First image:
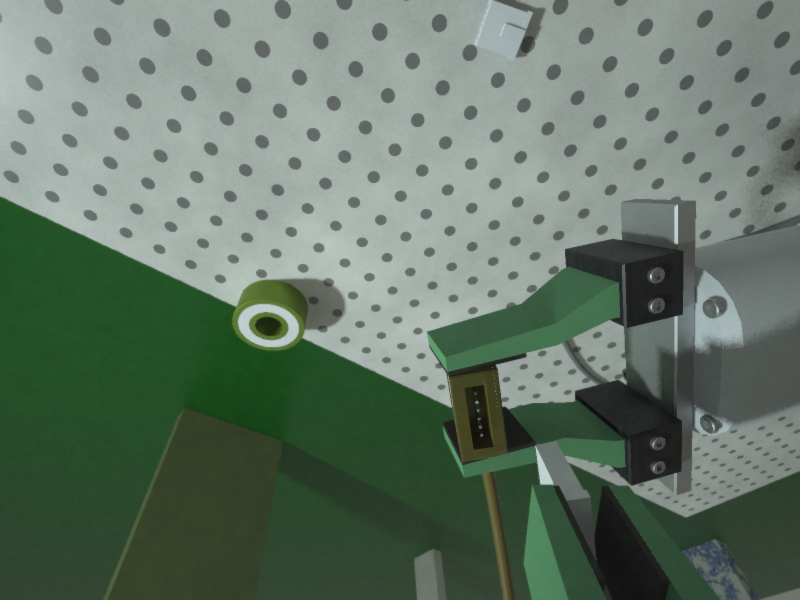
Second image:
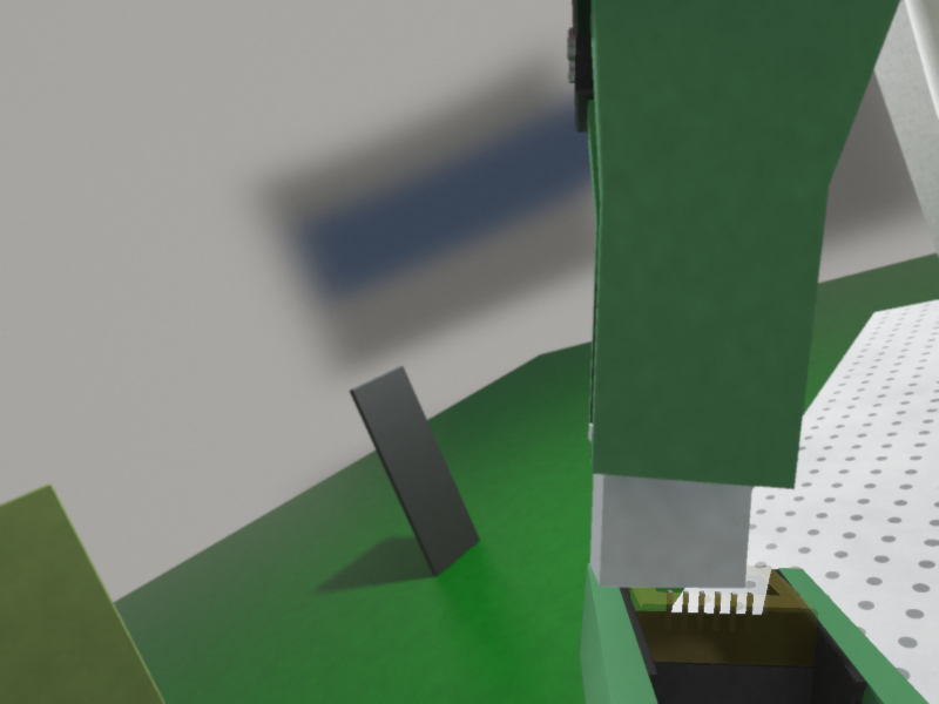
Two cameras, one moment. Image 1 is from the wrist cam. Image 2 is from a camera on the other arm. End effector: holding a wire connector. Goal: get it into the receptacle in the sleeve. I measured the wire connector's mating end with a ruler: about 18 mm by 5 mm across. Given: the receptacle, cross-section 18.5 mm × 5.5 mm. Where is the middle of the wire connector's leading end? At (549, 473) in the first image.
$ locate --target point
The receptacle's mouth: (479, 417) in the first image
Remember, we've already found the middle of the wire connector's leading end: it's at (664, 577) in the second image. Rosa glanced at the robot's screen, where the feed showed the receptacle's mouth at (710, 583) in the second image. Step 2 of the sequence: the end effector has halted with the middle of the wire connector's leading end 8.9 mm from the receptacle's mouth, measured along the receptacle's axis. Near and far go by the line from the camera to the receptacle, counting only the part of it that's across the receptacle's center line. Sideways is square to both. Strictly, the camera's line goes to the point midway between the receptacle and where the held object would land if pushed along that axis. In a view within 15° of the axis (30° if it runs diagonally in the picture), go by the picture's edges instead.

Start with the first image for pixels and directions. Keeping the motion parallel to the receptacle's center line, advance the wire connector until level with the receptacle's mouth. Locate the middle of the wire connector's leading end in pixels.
(538, 451)
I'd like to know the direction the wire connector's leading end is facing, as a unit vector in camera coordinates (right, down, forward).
[0.01, -0.28, 0.96]
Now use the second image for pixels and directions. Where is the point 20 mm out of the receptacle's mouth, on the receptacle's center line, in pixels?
(718, 460)
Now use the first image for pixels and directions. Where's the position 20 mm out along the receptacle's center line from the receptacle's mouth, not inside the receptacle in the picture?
(495, 468)
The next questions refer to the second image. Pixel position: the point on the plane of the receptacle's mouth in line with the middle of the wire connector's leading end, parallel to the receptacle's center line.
(661, 642)
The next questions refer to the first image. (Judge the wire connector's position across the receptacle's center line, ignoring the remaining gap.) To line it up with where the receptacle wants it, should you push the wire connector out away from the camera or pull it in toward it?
Pull in
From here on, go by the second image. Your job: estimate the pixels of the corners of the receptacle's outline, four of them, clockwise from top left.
(646, 572), (761, 575), (780, 595), (657, 592)
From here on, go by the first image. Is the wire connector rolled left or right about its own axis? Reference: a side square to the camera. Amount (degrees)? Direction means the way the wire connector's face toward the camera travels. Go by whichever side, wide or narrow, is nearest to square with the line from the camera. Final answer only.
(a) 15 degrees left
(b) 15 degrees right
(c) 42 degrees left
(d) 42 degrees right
b
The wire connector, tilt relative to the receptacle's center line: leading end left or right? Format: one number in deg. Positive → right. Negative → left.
0
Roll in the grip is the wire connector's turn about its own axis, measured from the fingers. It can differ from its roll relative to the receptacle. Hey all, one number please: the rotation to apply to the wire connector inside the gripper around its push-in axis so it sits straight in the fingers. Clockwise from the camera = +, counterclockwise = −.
12°
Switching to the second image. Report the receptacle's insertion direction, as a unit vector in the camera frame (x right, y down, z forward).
[-0.01, 0.99, 0.11]
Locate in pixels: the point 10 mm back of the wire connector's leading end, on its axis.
(668, 503)
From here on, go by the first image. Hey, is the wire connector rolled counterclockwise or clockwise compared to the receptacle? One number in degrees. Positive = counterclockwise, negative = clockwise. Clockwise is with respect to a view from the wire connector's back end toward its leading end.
1
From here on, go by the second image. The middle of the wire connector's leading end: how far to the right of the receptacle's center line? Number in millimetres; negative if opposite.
-6
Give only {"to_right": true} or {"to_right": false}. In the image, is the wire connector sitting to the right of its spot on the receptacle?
{"to_right": false}
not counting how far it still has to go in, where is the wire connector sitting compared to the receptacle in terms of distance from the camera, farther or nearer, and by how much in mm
nearer, 18 mm
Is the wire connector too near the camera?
Yes
